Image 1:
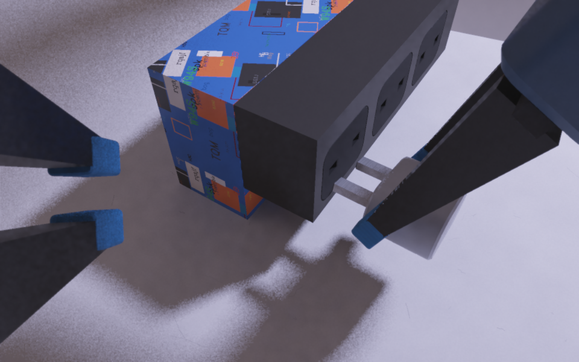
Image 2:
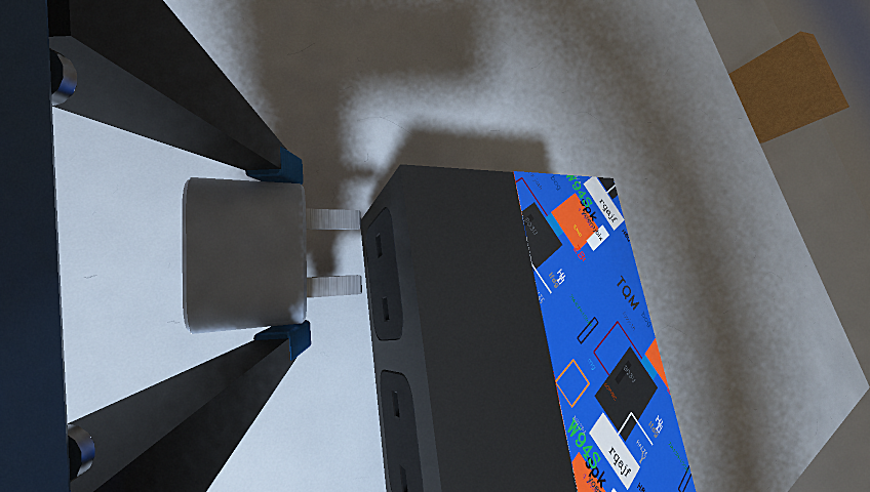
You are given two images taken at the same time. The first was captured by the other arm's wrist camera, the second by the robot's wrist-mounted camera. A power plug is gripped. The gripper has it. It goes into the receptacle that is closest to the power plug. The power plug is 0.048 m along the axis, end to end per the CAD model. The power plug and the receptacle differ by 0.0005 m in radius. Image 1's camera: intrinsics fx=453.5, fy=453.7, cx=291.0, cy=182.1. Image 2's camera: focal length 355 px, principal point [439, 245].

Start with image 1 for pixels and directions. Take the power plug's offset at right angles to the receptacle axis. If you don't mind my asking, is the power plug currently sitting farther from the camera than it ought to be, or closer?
closer
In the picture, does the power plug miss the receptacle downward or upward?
It misses downward in the picture.
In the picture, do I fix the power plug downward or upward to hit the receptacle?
Fix it upward in the picture.
